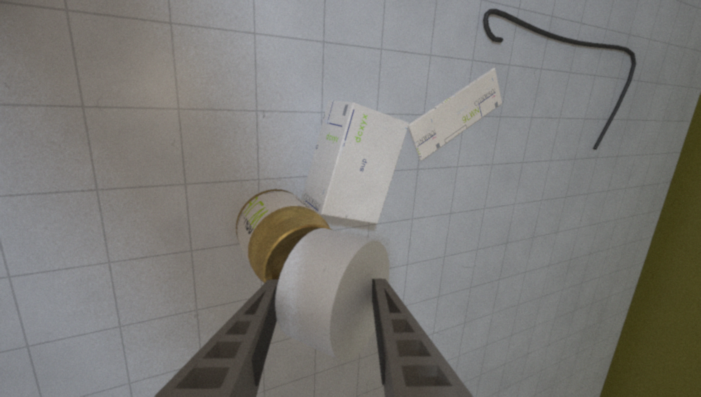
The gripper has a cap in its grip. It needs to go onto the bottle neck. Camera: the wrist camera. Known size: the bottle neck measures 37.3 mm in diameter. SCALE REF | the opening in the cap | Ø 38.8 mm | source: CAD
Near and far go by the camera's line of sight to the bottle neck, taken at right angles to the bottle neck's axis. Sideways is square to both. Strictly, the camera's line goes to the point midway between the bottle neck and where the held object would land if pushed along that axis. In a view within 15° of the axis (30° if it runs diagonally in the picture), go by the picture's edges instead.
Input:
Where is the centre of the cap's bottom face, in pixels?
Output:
(312, 281)
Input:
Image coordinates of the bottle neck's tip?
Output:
(307, 266)
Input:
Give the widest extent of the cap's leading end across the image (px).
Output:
113
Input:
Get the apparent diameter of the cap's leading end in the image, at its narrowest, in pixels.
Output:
59
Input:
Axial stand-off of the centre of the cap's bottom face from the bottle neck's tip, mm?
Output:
11 mm
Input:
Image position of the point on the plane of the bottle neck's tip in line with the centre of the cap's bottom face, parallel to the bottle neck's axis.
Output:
(303, 269)
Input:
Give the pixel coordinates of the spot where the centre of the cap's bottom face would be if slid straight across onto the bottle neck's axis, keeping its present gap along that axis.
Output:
(317, 279)
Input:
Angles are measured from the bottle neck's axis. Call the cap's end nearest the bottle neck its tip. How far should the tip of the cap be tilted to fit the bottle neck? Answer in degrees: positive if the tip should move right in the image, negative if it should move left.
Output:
+27°
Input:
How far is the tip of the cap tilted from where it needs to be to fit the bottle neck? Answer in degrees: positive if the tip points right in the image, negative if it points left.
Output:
-27°
